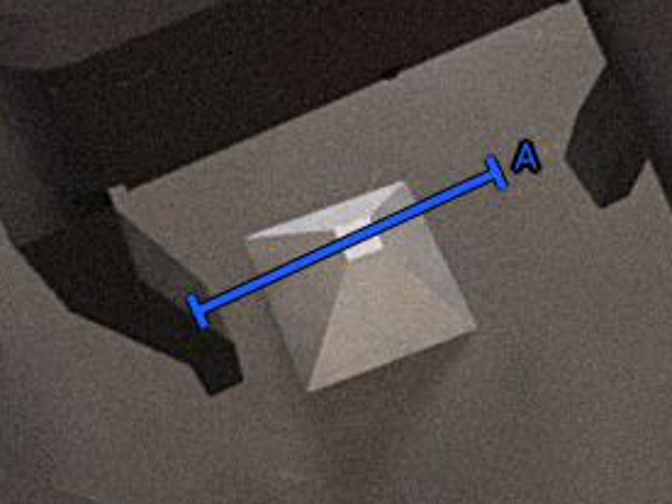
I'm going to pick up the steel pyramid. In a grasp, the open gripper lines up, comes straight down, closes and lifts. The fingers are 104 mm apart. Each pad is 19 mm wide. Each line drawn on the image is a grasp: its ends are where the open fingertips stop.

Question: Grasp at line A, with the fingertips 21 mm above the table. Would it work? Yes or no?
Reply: No
